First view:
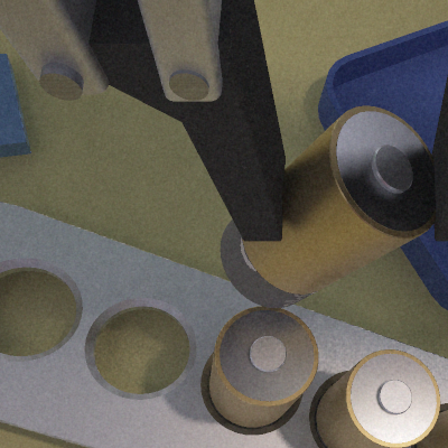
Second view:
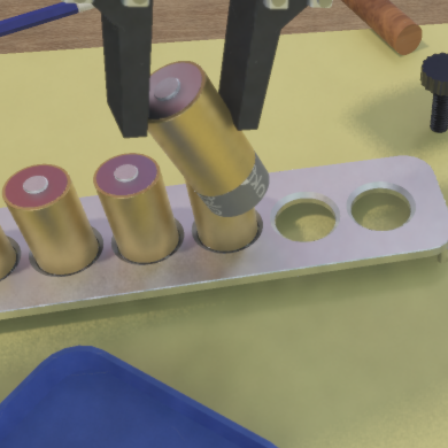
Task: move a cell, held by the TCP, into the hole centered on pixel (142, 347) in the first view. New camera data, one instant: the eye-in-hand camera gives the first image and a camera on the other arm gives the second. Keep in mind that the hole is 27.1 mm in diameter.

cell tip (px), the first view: (268, 258)
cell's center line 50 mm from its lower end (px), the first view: (390, 170)
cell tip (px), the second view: (237, 189)
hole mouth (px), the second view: (305, 216)
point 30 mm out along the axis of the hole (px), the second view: (301, 163)
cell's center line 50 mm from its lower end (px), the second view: (168, 90)
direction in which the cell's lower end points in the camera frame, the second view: [0.30, 0.44, 0.85]
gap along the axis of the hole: 41.1 mm
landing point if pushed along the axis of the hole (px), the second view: (250, 262)
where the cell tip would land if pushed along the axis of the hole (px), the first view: (252, 310)
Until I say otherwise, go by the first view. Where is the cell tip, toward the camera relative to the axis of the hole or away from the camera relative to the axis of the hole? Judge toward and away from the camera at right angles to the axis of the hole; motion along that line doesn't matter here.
away
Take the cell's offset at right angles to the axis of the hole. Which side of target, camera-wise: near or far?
Far.
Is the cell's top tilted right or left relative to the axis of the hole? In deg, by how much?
right, 19 degrees
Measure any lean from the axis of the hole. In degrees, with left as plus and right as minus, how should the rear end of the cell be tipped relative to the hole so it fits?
+19°
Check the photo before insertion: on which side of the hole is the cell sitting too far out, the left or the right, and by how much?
The right, 32.0 mm
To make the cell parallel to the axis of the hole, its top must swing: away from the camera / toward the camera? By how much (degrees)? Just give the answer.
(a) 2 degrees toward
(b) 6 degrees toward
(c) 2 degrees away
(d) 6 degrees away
c
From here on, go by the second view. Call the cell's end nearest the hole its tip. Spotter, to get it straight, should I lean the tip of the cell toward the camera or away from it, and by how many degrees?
Toward the camera, 5°
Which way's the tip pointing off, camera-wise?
Away from the camera.
